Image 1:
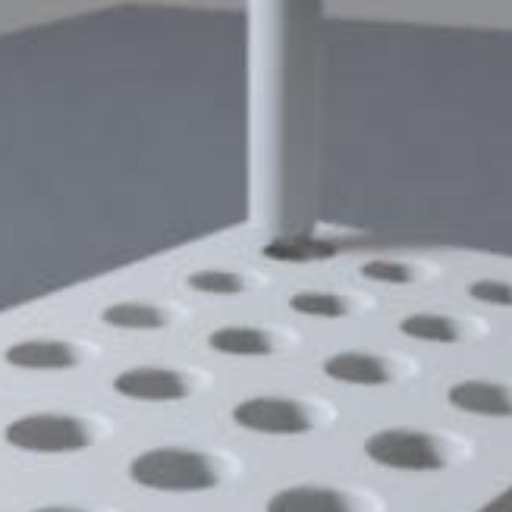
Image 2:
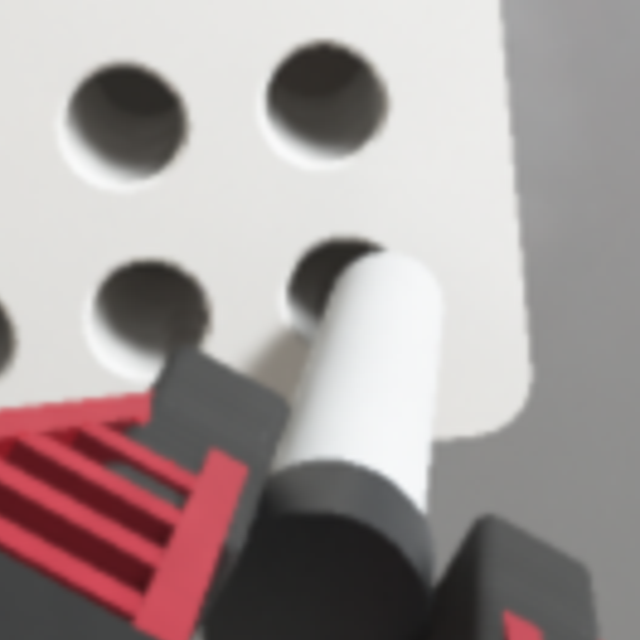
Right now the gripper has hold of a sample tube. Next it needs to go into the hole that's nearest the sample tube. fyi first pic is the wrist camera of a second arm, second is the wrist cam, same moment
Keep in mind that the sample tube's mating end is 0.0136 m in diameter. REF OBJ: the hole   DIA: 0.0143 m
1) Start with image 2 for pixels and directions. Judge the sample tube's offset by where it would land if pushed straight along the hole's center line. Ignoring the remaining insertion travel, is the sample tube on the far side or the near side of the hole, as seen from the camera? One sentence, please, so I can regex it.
It is on the far side.
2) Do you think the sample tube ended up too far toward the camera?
No
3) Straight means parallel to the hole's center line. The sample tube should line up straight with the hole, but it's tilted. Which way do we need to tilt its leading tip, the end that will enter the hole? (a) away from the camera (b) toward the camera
b
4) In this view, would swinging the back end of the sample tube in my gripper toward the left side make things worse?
Yes
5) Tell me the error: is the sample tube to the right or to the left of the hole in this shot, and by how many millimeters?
To the right, 4.9 millimeters
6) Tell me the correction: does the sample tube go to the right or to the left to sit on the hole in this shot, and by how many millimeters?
To the left, 4.9 millimeters
